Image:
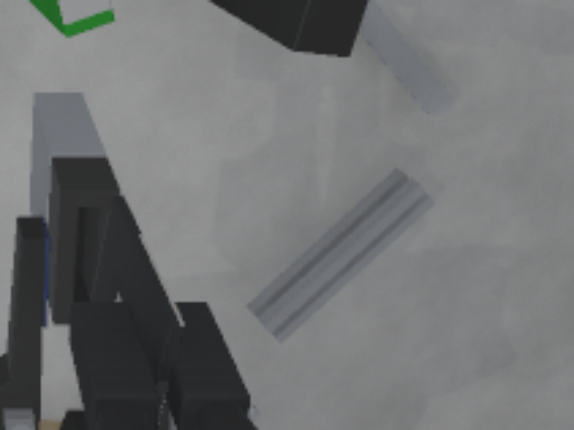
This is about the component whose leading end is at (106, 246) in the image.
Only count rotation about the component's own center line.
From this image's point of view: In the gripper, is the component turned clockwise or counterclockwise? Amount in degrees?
6° clockwise
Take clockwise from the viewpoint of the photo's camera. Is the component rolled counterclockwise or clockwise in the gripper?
Clockwise
